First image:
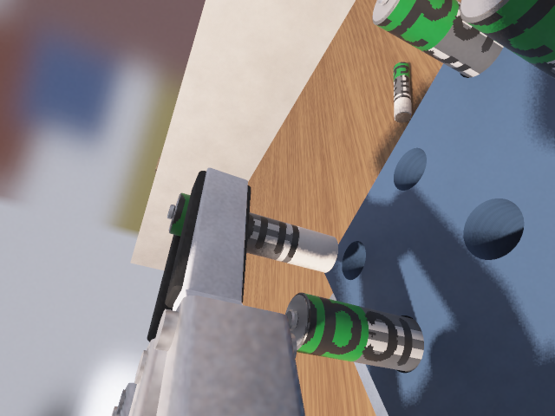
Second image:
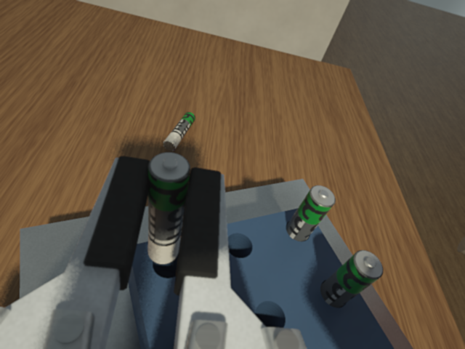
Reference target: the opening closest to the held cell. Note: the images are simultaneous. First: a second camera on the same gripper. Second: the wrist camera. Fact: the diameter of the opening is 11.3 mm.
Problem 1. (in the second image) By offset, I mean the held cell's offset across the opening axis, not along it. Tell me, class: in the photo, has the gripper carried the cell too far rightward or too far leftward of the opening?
It has carried it too far leftward.
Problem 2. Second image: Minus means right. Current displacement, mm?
2.5 mm
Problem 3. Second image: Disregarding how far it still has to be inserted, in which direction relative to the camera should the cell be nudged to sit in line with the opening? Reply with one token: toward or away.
toward
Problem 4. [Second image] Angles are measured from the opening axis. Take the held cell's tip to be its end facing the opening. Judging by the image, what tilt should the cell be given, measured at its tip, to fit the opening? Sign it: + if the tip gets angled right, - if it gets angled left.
-2°
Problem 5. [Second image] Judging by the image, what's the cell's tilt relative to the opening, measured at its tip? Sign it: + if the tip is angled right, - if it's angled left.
2°
